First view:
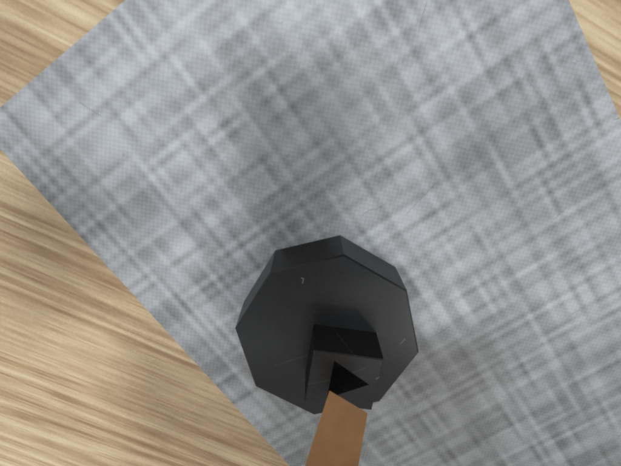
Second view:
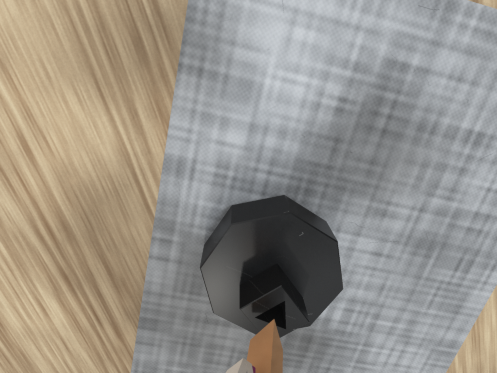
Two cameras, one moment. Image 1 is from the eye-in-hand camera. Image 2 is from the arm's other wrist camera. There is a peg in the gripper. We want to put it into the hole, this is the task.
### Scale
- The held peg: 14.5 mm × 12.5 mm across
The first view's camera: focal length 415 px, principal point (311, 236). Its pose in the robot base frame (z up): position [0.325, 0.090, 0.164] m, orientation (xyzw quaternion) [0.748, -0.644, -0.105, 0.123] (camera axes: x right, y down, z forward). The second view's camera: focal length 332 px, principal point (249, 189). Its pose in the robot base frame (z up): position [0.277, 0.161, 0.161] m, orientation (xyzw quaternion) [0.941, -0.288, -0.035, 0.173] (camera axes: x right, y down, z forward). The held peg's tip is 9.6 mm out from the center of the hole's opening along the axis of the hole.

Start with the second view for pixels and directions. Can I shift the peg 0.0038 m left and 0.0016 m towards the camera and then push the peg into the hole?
Not yet. That move goes the wrong way. Tilt the peg's back end 6.6° right and 12.7° away from the camera, pivoting on its tip. Roll it 12.3° clockwise, as seen from its back end. Move the peg 0.0038 m right and 0.0016 m towards the camera. Then push it straight in.
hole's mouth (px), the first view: (343, 381)
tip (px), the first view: (342, 410)
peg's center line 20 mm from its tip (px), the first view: (330, 456)
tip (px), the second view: (269, 336)
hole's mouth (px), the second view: (275, 316)
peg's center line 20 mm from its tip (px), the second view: (266, 368)
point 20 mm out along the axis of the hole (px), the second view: (280, 351)
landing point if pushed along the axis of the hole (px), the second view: (267, 320)
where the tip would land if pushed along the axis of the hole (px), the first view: (340, 390)

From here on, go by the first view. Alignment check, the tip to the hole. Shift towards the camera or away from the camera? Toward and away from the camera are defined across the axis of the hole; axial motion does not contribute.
towards

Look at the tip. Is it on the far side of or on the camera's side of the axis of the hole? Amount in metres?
far side, 0.0040 m
